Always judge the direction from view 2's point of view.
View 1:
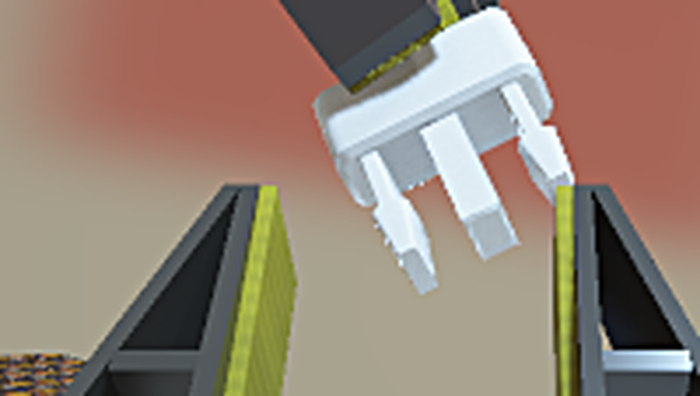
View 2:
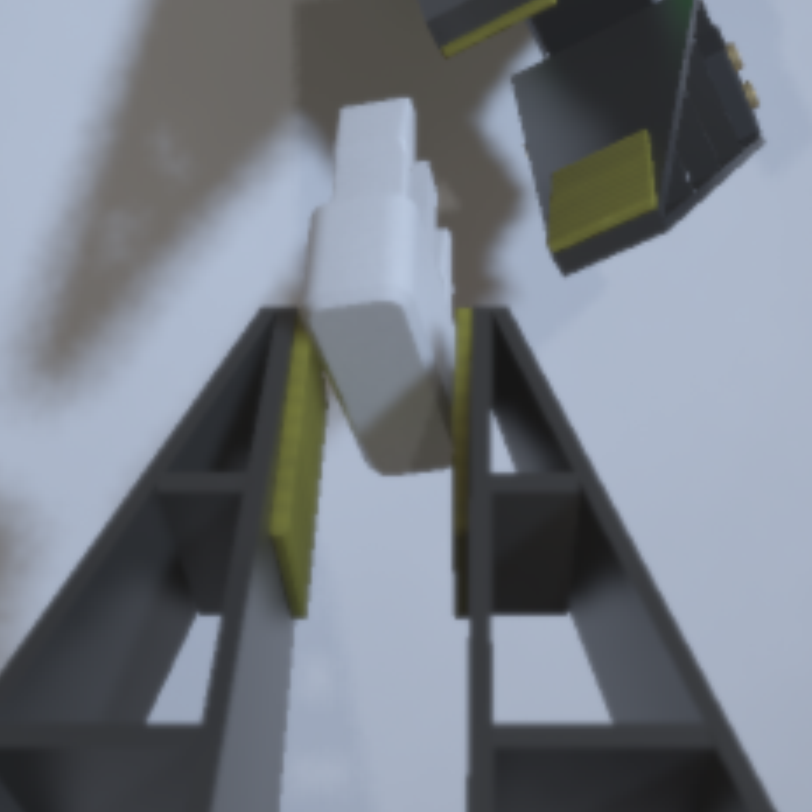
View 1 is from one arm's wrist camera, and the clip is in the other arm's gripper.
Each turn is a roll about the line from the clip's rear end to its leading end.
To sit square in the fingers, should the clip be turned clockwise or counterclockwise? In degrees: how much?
Clockwise, 11°
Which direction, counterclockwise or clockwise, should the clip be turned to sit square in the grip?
Clockwise
